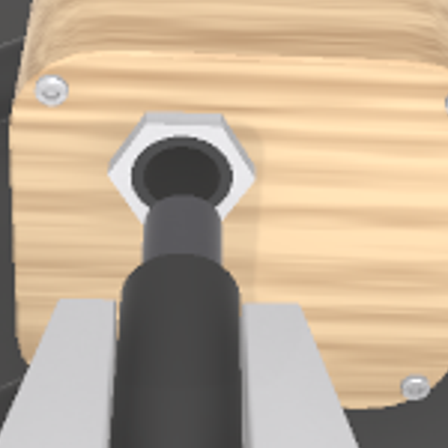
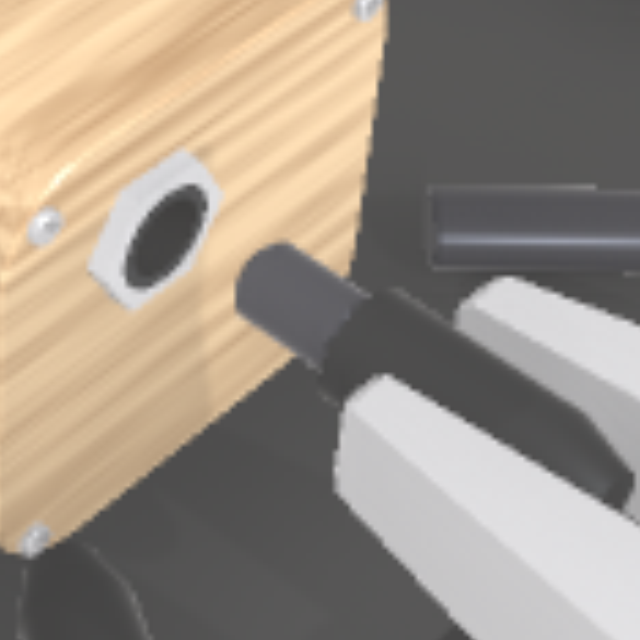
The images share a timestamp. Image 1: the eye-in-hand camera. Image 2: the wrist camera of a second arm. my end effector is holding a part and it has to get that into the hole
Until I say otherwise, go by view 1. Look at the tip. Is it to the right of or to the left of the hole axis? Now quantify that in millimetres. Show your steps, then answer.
Tip at [183, 218], hole at [181, 177]
Gap along the axis ≈ 11.9 mm
Pushed straight in, it lands at [184, 157]
Its miss has a component of 2.2 px to the right
Scale that way ≈ 8.02 px/mm
Offset = 2.2 / 8.02 = 0.3 mm
Final answer: 0.3 mm right

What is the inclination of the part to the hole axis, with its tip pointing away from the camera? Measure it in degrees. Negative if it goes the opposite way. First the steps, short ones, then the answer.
If it were straight, the part would be seen about 39° from end-on
It's seen about 39° from end-on
Its tail end leans 39 - 39 = 0°
Final answer: 0

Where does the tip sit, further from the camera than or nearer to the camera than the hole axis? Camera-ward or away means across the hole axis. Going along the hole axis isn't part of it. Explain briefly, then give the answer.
View 1: tip at [183, 218], hole at [181, 177]
View 2: tip at [255, 272], hole at [165, 237]
Let g be the gap along the axis, d the offset away from view 1's camera, and s the offset to the right in view 1
s ≈ 0.3 mm
In view 1 it looks 4.8 mm out along the axis: 0.61 g + 0.79 d = 4.8
In view 2 it looks 9.6 mm out along the axis: 0.89 g + 0.36 d + 0.28 s = 9.6
Solving: g = 12.0 mm, d = -3.2 mm
Final answer: nearer

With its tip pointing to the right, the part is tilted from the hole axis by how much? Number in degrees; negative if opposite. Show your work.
Tip at [183, 218]
30 mm back along its center line: [177, 406]
If it were straight, that would be at [179, 406]
The difference has a component of 2.3 px to the left
At about 9.92 px/mm, that's 2.3 / 9.92 = 0.2 mm
Its tail end leans asin(0.2 / 30) = 0° that way
Final answer: 0
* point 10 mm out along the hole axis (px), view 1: [180, 228]
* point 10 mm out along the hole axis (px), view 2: [237, 285]
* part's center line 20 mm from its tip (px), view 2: [407, 375]
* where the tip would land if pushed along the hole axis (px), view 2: [168, 215]

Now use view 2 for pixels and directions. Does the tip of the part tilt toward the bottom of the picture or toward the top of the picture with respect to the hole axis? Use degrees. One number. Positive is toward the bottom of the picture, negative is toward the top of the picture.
0

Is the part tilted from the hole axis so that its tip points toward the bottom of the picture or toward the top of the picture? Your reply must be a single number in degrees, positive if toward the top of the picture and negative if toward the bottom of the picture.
0
